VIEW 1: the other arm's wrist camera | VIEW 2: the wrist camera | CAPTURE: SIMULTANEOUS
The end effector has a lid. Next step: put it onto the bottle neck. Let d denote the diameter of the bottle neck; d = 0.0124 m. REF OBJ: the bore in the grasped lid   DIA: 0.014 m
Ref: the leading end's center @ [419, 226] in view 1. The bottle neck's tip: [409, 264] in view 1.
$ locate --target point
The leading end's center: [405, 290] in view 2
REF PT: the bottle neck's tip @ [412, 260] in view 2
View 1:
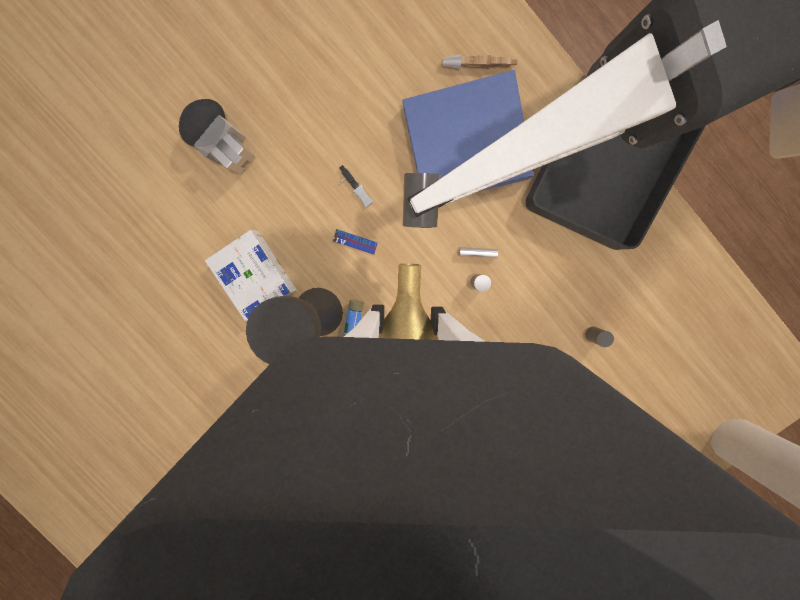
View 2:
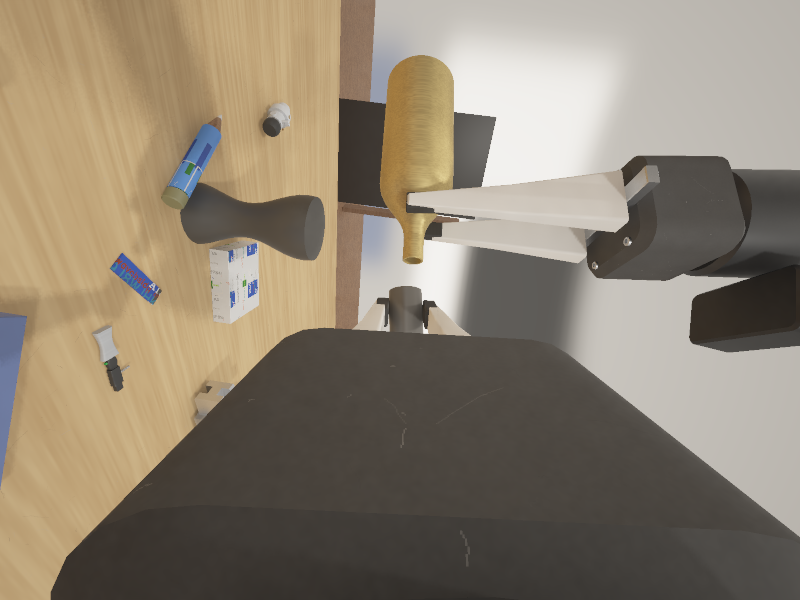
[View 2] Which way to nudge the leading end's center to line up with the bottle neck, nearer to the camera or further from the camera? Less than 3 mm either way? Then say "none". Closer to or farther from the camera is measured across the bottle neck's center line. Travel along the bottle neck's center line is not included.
further
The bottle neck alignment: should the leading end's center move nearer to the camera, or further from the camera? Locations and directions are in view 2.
further
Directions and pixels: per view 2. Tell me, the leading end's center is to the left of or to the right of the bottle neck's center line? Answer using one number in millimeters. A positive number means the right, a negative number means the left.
-3.6
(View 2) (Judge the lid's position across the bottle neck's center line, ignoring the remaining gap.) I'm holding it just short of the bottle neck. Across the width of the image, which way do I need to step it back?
To the right.
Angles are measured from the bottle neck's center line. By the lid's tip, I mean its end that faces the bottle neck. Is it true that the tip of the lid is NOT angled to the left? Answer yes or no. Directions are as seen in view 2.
no
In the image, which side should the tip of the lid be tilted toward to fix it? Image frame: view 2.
Right
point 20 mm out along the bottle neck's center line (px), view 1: [411, 226]
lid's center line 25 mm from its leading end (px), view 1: [422, 177]
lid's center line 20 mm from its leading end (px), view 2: [406, 325]
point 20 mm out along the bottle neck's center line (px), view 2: [411, 292]
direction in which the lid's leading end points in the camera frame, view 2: [-0.02, -0.96, 0.27]
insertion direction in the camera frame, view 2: [0.05, -0.96, 0.27]
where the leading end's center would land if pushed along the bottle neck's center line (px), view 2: [406, 257]
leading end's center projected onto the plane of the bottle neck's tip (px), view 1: [417, 264]
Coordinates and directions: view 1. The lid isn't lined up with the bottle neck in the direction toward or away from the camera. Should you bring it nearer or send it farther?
Nearer
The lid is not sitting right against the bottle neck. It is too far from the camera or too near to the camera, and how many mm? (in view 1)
Too far from the camera, by 3.6 mm.
